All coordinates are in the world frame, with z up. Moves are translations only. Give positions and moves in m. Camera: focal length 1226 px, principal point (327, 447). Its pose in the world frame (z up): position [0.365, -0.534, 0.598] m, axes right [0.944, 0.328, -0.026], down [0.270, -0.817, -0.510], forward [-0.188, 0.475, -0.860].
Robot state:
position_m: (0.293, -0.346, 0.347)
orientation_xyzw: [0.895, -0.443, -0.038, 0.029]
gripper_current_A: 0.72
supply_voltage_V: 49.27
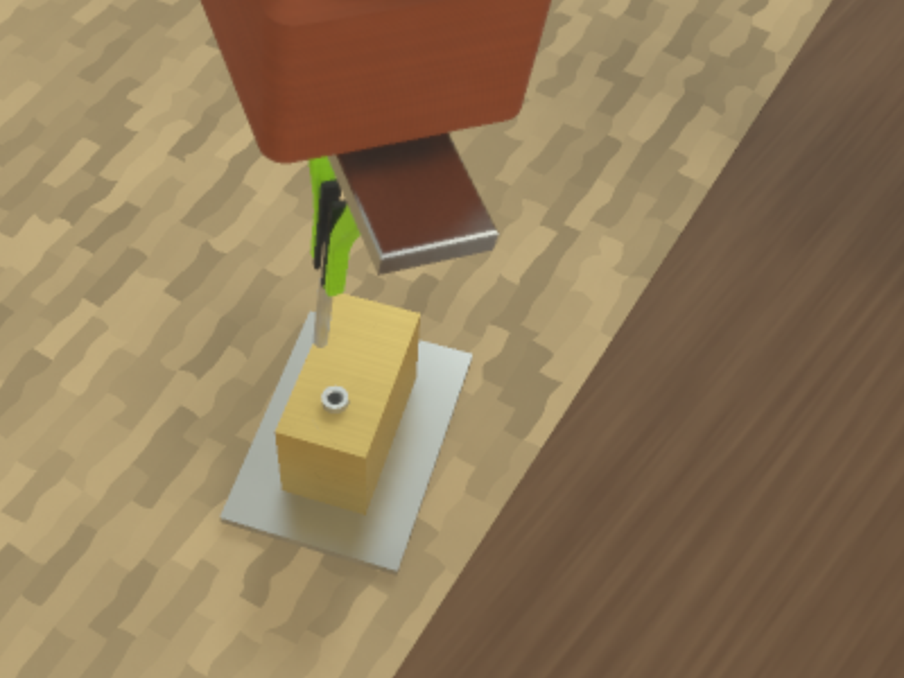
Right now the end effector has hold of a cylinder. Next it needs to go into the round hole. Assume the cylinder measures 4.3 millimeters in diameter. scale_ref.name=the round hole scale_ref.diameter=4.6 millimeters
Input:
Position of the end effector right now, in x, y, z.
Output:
(0.293, -0.346, 0.347)
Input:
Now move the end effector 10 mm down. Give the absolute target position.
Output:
(0.293, -0.346, 0.337)
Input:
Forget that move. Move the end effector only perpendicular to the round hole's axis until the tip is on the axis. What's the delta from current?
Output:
(0.003, 0.002, 0.000)
